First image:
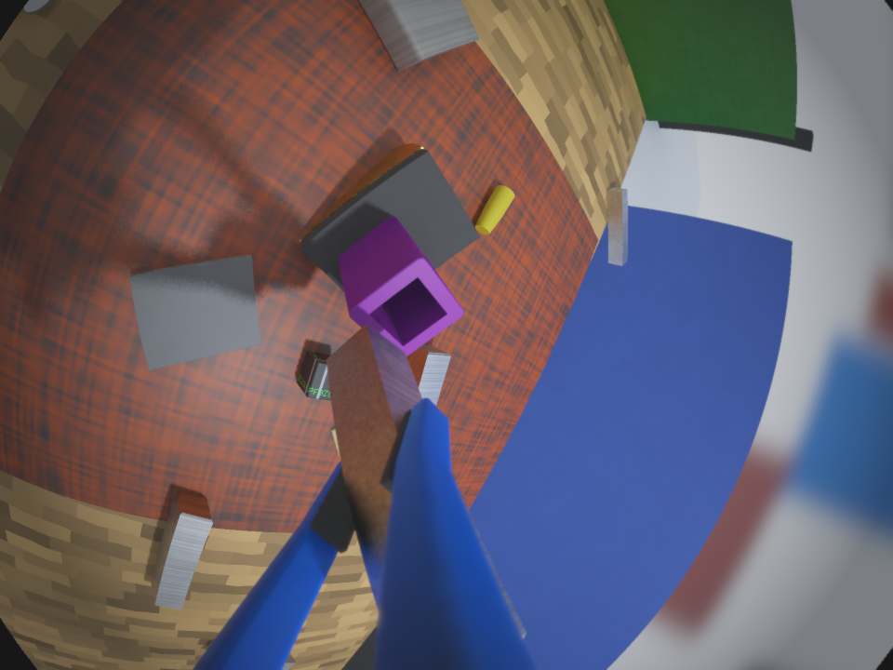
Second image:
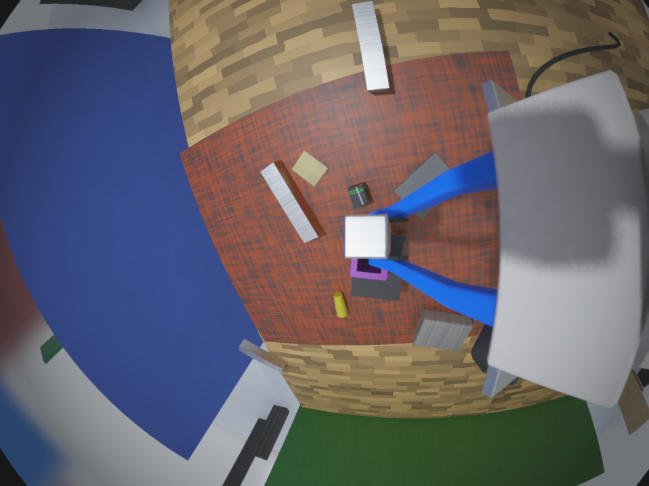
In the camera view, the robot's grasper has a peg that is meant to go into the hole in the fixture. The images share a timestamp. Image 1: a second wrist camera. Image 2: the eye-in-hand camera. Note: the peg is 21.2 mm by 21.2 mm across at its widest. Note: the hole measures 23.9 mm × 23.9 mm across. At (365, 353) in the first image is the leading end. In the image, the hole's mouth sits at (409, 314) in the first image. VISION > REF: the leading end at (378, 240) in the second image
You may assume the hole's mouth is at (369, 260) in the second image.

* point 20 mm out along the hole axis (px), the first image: (424, 344)
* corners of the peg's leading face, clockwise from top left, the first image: (330, 357), (366, 325), (399, 350), (365, 378)
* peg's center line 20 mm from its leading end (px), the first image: (375, 393)
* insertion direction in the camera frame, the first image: [-0.37, -0.59, 0.72]
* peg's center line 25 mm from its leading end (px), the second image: (376, 239)
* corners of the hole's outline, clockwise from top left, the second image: (358, 246), (383, 249), (380, 273), (356, 271)
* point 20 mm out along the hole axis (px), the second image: (367, 262)
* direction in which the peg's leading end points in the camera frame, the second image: [0.25, 0.02, 0.97]
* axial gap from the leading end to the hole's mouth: 13 mm
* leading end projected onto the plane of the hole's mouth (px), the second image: (379, 239)
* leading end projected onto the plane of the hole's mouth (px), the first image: (360, 332)
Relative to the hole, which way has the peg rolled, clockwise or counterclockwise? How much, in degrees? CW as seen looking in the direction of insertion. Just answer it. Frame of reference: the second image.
5° counterclockwise
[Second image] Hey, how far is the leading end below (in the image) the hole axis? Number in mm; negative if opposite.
-19
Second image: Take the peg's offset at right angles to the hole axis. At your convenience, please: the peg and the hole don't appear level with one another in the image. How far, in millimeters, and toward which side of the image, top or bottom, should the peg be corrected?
Toward the bottom, 19 mm
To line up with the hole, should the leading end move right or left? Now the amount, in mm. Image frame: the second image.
9 mm left
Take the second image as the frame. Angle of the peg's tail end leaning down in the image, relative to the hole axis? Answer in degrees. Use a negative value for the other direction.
-1
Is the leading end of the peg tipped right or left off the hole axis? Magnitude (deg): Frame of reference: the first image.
1° right
